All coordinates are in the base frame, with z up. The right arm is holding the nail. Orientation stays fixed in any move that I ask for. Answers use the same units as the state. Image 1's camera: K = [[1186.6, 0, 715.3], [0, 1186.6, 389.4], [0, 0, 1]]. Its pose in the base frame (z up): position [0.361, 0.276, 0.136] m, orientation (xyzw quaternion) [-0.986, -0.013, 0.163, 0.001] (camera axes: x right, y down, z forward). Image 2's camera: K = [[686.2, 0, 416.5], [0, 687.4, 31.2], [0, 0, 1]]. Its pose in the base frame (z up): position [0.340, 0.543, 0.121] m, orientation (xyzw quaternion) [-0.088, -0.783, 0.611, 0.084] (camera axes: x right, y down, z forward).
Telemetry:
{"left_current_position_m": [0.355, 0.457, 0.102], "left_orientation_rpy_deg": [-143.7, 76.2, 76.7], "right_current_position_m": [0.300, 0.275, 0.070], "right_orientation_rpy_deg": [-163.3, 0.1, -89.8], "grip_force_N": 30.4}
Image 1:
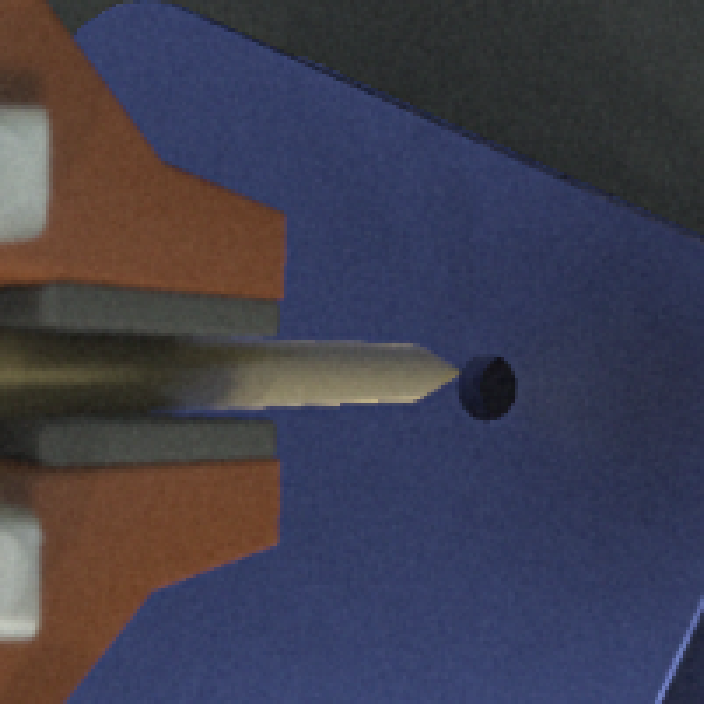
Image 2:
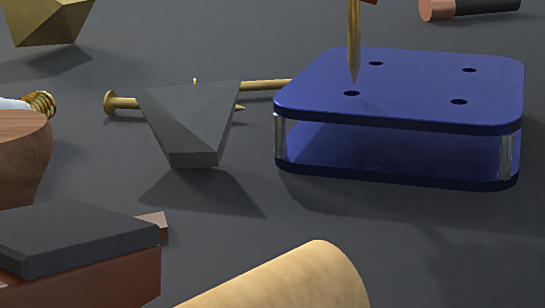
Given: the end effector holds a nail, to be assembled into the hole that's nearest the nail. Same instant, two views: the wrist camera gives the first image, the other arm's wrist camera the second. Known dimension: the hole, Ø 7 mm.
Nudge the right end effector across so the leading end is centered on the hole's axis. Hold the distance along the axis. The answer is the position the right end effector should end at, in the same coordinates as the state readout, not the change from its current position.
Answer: [0.301, 0.274, 0.070]
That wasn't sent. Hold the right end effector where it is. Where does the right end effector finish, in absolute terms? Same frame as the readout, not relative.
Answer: [0.300, 0.275, 0.070]
